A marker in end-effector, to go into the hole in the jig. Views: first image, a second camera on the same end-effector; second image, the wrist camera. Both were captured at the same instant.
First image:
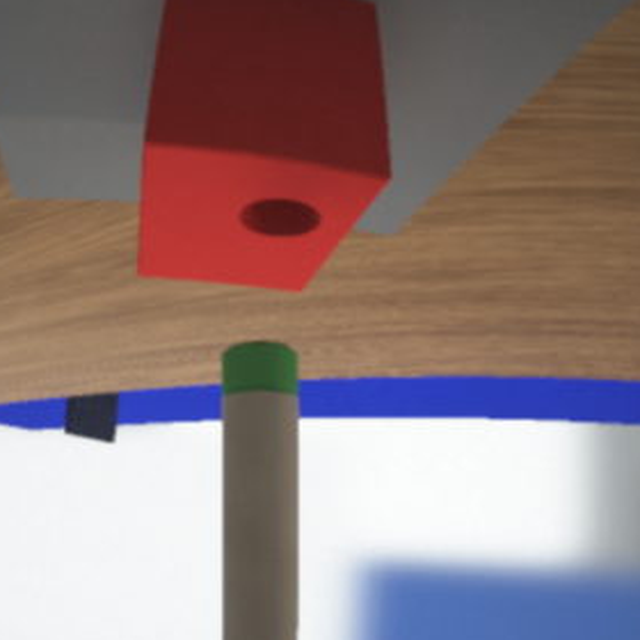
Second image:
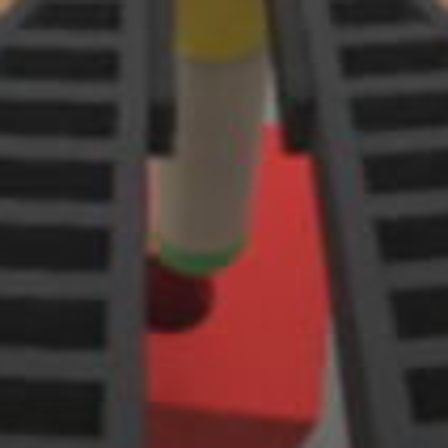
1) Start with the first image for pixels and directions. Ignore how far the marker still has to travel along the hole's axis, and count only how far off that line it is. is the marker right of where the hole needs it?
no

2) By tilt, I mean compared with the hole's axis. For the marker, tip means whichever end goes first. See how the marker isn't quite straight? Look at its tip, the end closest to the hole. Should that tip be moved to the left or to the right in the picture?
Right

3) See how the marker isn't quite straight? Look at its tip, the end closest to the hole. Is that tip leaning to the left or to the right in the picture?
Left

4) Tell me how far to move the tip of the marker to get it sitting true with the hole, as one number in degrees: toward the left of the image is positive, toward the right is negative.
-3°

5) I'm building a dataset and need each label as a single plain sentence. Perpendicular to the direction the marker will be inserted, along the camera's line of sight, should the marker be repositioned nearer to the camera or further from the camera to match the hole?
It should be repositioned further from the camera.

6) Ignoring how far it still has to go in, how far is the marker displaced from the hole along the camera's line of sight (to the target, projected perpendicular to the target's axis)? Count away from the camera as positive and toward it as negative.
-2 mm
